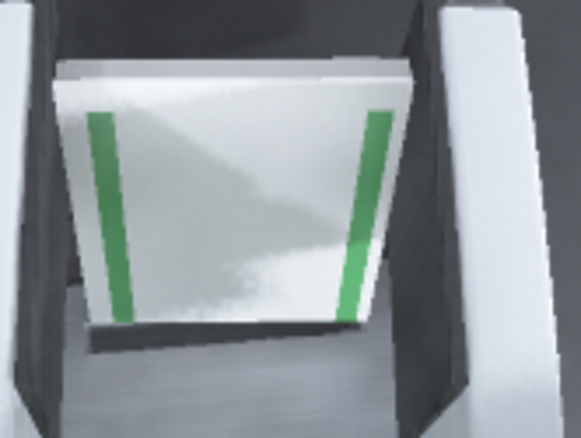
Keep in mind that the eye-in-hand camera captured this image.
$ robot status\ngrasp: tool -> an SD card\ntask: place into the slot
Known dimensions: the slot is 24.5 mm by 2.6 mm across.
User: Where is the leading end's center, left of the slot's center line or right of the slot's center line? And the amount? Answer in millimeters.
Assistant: 0 mm
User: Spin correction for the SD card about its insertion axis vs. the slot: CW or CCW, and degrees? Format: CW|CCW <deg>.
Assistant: CCW 5
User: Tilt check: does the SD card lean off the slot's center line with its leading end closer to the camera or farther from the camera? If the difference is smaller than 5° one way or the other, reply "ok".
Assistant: Closer
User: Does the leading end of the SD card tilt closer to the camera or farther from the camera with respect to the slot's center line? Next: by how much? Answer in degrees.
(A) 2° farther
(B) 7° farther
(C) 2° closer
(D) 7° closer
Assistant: D
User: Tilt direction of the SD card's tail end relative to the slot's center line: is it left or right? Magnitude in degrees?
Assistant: 1° left
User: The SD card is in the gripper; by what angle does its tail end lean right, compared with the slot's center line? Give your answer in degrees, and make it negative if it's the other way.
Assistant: -1
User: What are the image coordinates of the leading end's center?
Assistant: (229,312)
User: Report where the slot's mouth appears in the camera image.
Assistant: (225,327)
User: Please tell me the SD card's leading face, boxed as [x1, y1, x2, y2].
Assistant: [90, 300, 367, 323]
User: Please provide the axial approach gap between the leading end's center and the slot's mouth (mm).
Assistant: 4
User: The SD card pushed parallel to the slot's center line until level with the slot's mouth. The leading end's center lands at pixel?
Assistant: (228,327)
